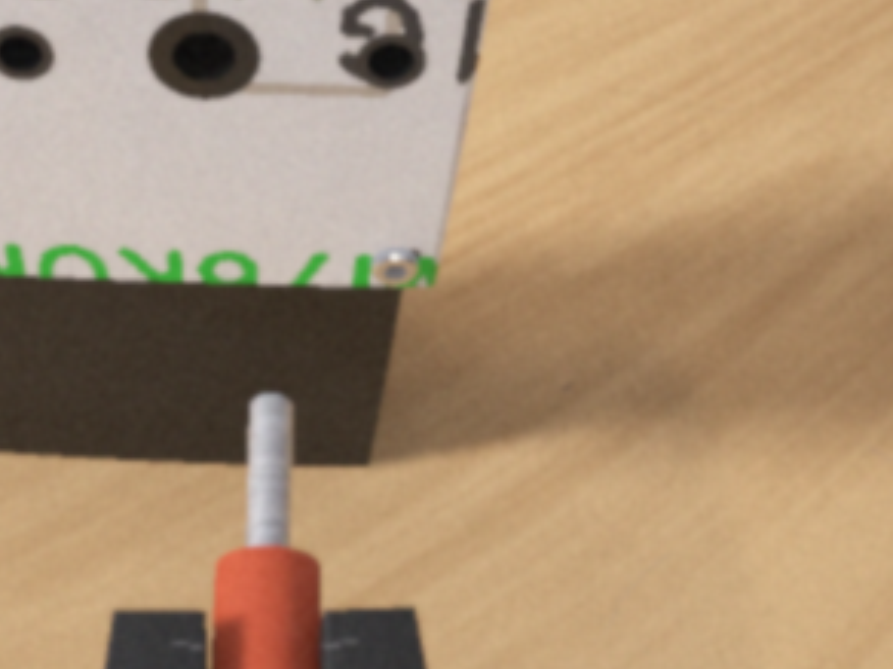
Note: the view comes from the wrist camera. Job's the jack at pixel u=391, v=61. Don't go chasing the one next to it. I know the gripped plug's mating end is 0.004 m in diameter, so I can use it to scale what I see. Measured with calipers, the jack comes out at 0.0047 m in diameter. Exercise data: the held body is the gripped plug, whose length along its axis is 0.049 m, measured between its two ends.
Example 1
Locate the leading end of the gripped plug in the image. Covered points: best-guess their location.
(271, 401)

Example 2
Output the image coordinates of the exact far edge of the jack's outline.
(391, 80)

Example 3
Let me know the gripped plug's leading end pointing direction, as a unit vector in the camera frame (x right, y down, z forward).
[0.04, -0.69, 0.72]

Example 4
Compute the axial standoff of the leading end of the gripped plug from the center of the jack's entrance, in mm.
22.7

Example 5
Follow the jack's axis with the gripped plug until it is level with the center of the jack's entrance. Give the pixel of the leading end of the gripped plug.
(274, 230)

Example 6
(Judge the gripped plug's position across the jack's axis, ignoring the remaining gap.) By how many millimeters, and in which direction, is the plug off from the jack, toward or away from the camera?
23.2 mm away from the camera
